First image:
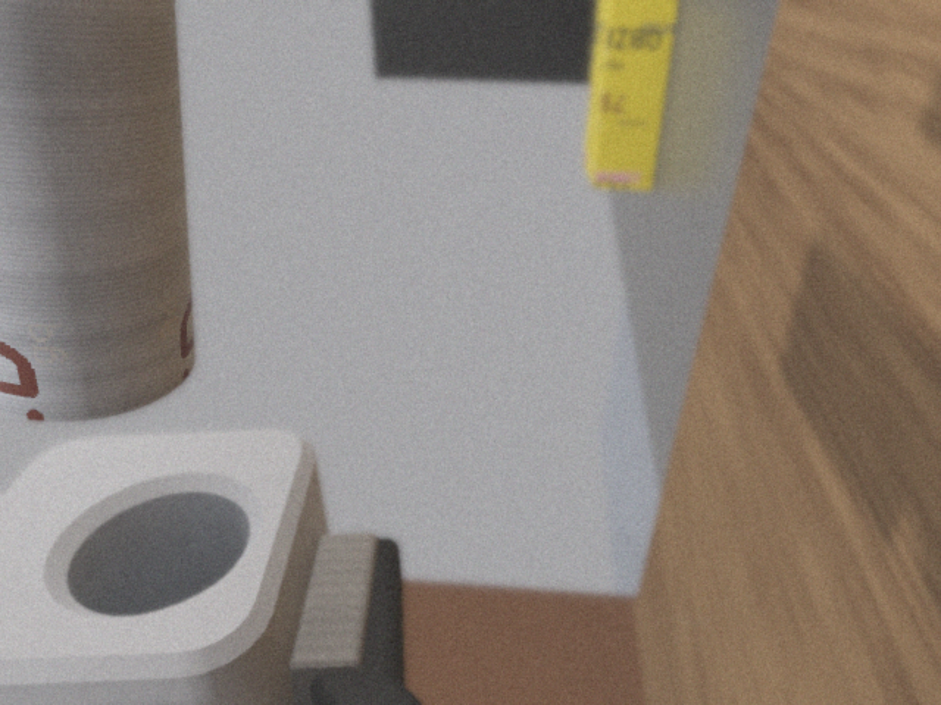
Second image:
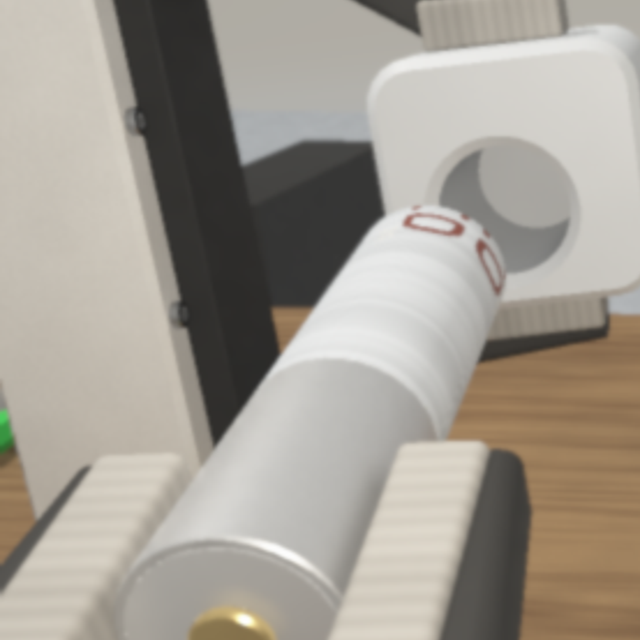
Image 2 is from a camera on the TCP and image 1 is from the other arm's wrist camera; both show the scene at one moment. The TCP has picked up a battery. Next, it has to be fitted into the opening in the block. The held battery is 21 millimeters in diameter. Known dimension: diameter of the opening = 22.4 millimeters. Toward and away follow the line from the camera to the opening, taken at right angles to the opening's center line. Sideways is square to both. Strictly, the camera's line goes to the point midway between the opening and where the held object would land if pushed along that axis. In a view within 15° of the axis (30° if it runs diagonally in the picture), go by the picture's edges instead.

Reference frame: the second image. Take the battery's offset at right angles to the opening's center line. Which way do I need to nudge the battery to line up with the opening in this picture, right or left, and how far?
Right, 4.8 mm
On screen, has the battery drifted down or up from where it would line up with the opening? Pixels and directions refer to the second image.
Down
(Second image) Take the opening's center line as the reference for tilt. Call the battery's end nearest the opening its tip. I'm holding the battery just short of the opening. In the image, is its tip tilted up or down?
Up
